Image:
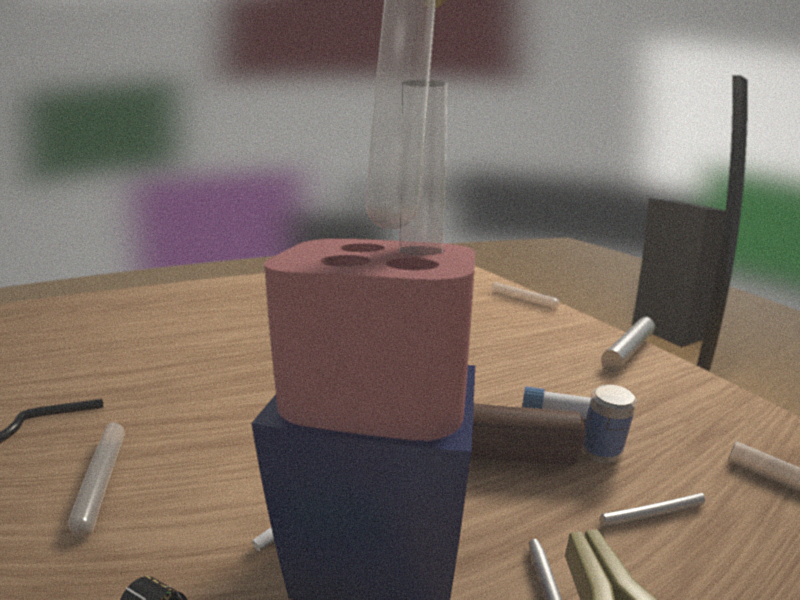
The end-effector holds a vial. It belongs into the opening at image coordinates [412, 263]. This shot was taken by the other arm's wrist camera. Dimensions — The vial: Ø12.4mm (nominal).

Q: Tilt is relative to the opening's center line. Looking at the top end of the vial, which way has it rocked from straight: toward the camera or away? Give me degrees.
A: Away from the camera, 7.5°

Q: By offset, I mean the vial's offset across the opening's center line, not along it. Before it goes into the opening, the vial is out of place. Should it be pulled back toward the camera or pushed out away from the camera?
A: Pushed out

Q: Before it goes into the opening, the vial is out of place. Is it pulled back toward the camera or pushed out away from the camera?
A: Pulled back

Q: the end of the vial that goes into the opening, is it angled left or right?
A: left

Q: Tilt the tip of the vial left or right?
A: Right

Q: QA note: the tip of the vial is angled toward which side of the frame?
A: Left

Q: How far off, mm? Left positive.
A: 5.5 mm
